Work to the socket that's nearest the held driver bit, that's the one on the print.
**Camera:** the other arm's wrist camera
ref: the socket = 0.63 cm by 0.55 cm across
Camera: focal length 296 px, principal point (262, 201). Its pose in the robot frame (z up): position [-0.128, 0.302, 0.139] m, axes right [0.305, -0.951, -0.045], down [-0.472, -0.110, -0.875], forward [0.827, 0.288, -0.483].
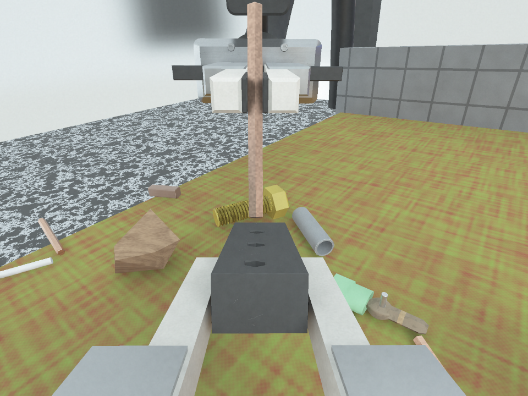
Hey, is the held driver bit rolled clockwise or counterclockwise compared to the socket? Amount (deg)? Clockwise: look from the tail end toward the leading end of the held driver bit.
Can't tell exactly from this view: probably between 10° clockwise and 20° counterclockwise. I'd look again from closer, or from another side.

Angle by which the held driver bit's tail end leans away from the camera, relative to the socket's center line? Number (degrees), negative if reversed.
0

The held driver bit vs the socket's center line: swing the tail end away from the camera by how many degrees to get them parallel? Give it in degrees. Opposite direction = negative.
0

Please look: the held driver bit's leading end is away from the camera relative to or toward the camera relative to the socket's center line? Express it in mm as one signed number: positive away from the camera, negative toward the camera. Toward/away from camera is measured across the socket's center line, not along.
0

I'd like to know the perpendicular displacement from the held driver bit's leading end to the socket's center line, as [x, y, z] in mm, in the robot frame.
[-0.1, -0.2, 0.1]

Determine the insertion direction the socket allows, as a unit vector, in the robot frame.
[-0.38, -0.07, -0.92]

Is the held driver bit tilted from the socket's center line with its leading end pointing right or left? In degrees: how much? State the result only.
0°

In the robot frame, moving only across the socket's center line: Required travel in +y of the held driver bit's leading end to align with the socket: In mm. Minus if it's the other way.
0

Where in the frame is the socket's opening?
(256, 244)

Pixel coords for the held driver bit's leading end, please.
(255, 216)

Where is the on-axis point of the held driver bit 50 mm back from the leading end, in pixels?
(255, 65)

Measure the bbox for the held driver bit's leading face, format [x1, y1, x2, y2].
[248, 215, 262, 218]

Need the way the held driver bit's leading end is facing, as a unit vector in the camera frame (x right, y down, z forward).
[0.00, 0.99, 0.11]

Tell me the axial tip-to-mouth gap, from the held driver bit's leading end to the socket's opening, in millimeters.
10 mm

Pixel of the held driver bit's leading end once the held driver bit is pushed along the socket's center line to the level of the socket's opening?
(255, 244)

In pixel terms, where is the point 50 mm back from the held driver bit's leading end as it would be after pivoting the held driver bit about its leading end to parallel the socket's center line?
(255, 65)
